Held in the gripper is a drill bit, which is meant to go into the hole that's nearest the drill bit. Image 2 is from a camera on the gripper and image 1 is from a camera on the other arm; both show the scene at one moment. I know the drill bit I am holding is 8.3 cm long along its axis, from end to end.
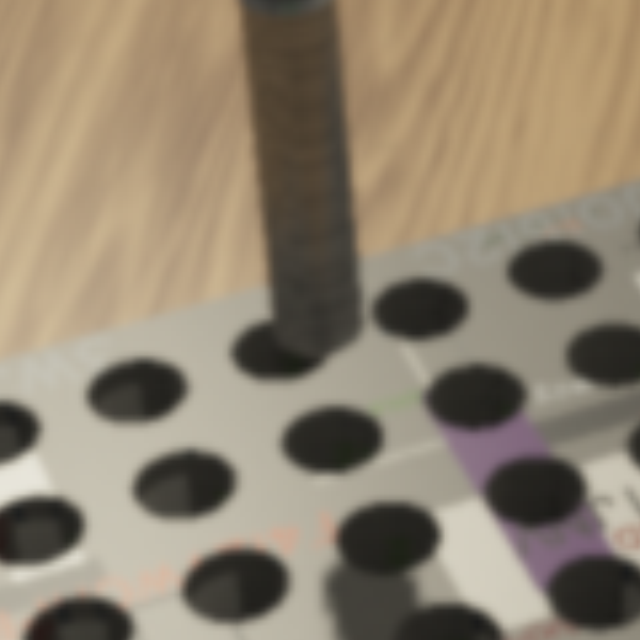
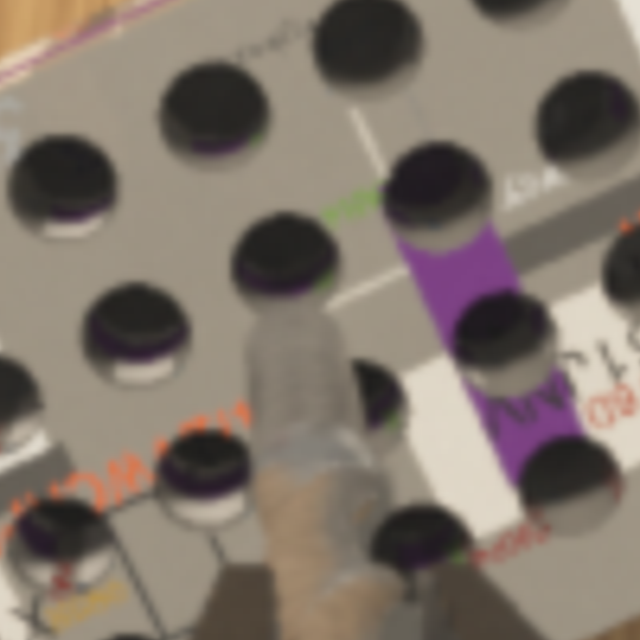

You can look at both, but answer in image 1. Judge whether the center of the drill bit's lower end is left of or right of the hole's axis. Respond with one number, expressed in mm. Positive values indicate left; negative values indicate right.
0.4
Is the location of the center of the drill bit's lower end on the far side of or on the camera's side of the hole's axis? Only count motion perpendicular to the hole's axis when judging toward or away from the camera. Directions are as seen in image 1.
camera's side
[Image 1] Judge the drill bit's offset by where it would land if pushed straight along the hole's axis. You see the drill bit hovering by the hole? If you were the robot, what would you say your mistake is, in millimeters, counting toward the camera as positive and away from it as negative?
+3.4 mm
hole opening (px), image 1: [332, 440]
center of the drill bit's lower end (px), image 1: [319, 332]
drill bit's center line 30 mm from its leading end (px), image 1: [293, 53]
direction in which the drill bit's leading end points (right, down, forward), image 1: [0.01, 0.78, 0.62]
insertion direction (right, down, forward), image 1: [0.01, 0.78, 0.62]
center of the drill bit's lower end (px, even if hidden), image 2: [295, 349]
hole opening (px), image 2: [286, 267]
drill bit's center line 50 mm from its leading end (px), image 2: [326, 547]
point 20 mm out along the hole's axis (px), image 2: [295, 319]
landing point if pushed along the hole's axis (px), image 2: [288, 306]
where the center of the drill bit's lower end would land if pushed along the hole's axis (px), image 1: [331, 465]
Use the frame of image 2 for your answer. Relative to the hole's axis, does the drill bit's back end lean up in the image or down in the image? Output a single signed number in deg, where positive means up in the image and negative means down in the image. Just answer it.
0
